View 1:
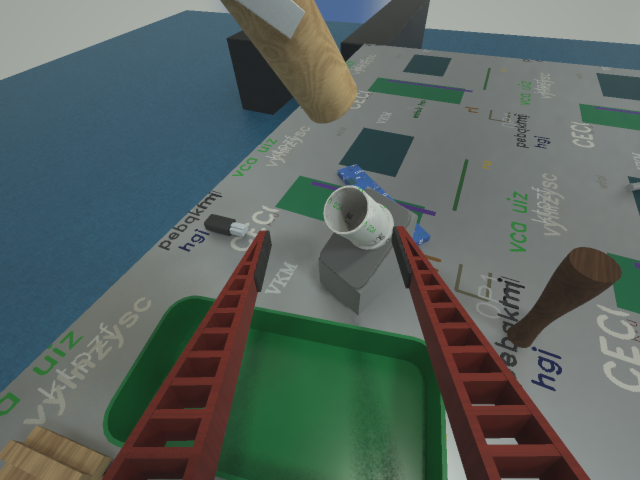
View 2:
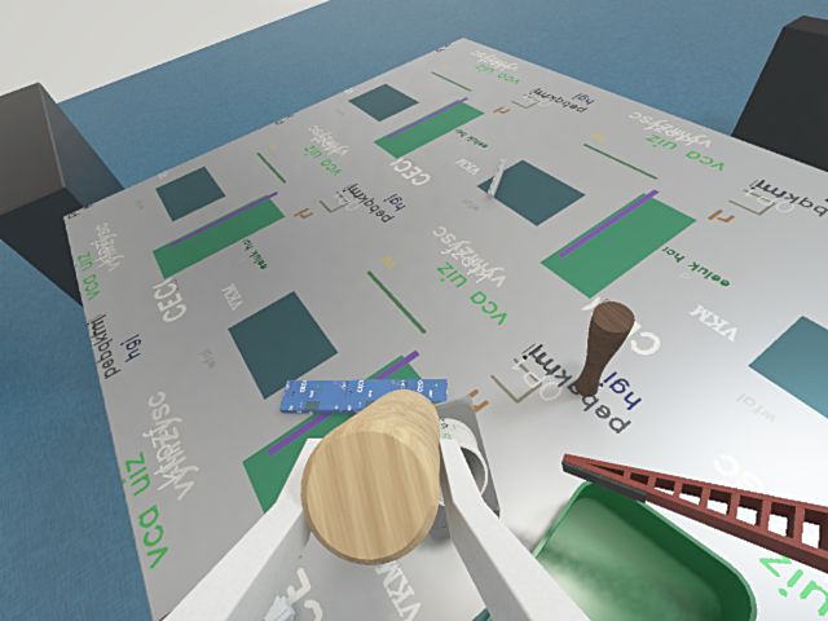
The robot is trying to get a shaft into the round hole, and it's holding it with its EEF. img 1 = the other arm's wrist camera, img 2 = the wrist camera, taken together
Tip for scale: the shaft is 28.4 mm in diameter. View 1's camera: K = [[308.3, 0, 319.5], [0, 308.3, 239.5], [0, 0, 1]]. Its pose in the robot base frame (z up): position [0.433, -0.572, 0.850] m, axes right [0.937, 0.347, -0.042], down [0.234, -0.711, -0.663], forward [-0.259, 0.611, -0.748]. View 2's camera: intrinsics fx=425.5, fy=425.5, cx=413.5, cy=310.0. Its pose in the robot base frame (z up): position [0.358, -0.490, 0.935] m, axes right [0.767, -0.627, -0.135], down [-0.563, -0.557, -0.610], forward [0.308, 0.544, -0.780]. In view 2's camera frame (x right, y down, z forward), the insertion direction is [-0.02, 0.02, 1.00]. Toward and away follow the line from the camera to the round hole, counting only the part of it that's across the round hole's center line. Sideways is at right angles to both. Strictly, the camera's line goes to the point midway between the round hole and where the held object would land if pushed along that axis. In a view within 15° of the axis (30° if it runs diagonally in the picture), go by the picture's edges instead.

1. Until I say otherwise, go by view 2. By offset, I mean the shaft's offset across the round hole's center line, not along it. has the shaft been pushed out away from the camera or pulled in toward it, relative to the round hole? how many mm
pulled in toward the camera, 41.1 mm
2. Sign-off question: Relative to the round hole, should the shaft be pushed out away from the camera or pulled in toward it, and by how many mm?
Out away from the camera, 41.1 mm
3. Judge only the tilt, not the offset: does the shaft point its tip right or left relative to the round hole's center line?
right
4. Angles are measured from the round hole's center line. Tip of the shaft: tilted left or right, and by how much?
Right by 3.7°
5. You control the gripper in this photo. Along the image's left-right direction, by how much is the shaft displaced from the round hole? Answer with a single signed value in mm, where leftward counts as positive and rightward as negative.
+17.7 mm
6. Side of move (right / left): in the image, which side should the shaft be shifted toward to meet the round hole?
Right
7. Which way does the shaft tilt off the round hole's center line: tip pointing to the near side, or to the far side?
far side
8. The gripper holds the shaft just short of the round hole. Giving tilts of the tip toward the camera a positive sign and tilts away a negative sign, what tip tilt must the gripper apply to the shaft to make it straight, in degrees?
+5.8°
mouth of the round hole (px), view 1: (345, 209)
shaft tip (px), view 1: (332, 102)
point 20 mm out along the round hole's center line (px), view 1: (331, 199)
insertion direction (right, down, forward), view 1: [0.48, 0.20, 0.85]
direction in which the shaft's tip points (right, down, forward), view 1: [0.46, 0.32, 0.83]
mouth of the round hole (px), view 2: (455, 476)
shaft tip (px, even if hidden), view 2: (403, 425)
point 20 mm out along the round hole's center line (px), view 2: (461, 492)
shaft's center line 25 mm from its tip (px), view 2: (397, 437)
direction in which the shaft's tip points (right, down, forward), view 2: [0.06, 0.11, 0.99]
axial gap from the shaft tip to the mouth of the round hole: 45.4 mm
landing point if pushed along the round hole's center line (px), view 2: (404, 403)
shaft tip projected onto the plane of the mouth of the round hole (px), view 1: (364, 143)
